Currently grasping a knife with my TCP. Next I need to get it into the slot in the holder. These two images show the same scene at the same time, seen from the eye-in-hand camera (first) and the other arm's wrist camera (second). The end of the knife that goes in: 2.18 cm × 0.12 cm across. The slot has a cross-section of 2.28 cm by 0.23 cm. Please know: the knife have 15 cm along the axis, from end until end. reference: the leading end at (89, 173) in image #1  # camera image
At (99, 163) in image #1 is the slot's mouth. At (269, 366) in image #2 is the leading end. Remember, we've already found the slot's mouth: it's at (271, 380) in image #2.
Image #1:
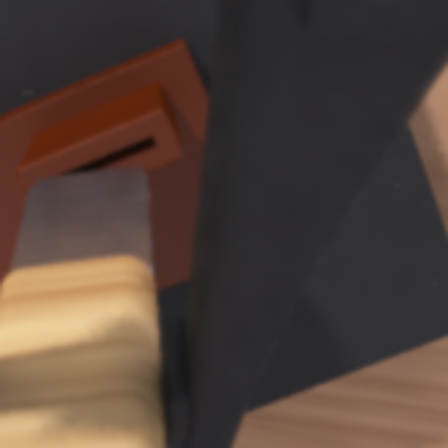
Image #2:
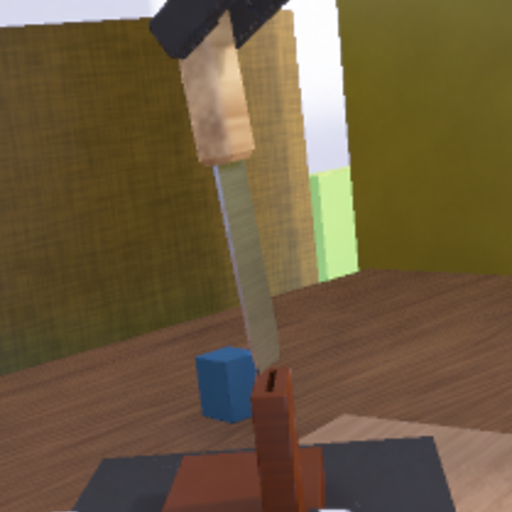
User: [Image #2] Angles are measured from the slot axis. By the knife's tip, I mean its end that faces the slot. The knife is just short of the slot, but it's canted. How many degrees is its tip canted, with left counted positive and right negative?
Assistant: -5°

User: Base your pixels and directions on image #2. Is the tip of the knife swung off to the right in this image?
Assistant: Yes.

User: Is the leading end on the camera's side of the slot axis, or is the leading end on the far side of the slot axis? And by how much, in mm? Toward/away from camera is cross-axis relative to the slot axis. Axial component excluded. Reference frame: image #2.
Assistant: 2.2 mm to the far side

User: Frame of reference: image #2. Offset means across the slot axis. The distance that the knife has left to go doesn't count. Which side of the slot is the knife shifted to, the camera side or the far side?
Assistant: The far side, 2.2 mm.

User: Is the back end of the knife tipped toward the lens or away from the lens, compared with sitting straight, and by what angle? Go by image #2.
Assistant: Away from the lens, 2°

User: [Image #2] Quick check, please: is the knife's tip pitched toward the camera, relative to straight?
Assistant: Yes

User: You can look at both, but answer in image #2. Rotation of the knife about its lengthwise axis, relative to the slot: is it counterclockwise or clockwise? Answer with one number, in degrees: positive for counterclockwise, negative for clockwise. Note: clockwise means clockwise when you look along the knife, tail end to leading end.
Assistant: -15

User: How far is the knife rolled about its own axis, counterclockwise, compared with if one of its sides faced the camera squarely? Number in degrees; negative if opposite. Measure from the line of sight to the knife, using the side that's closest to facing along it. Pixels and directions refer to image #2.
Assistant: -21

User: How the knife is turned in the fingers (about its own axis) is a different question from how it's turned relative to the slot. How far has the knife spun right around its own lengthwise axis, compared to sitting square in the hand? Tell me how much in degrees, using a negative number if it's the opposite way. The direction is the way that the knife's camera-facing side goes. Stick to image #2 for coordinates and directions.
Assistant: 8

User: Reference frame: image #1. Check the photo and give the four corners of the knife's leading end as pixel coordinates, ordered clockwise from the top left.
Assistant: (42, 178), (135, 165), (136, 168), (42, 181)

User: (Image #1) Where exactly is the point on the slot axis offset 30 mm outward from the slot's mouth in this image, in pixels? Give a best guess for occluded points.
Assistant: (95, 197)

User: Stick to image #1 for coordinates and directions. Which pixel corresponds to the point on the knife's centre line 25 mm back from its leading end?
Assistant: (85, 215)

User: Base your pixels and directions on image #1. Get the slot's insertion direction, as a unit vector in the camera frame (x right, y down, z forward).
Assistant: [0.01, -0.43, 0.90]

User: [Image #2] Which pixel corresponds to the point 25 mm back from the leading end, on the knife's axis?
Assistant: (253, 284)

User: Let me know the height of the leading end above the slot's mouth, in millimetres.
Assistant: 4.0

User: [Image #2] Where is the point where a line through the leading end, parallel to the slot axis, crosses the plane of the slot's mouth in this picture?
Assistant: (270, 379)

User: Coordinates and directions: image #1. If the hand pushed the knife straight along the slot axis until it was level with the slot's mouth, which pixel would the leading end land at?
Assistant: (89, 169)

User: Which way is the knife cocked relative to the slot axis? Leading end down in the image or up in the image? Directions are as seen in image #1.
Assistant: up

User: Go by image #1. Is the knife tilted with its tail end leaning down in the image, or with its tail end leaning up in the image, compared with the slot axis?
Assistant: down
